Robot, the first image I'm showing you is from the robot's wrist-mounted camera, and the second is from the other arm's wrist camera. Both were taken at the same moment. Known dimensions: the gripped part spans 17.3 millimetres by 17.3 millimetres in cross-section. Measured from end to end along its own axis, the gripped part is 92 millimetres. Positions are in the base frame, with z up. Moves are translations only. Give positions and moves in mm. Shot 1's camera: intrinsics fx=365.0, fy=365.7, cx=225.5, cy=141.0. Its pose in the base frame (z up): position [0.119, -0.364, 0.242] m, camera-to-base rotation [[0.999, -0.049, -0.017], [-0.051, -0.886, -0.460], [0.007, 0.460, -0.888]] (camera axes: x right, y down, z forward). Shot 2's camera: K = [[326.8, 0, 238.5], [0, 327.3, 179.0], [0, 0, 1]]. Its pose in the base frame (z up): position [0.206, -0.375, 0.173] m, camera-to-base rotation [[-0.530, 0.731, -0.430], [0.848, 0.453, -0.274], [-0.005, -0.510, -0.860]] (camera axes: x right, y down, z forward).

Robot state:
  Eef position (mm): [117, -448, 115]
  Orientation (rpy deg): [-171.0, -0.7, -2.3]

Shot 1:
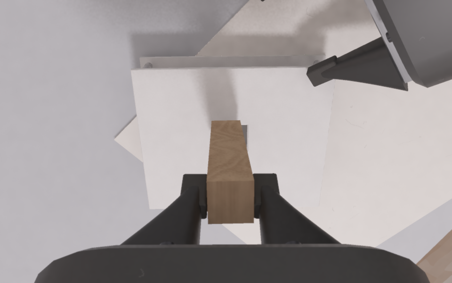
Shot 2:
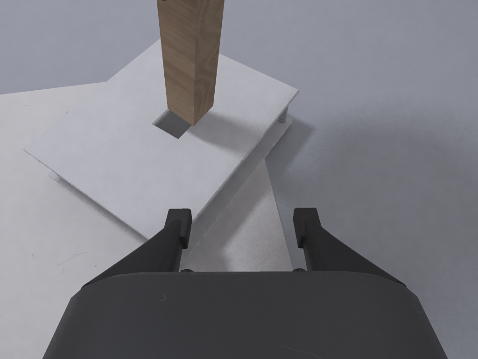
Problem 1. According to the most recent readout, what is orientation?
[-171.0, -0.7, -2.3]

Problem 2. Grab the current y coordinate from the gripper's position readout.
-448

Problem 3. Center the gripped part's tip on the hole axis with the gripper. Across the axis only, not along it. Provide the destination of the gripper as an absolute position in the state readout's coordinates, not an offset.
[121, -457, 115]

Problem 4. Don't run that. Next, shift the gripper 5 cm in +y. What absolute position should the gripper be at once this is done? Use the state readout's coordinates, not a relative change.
[117, -398, 115]
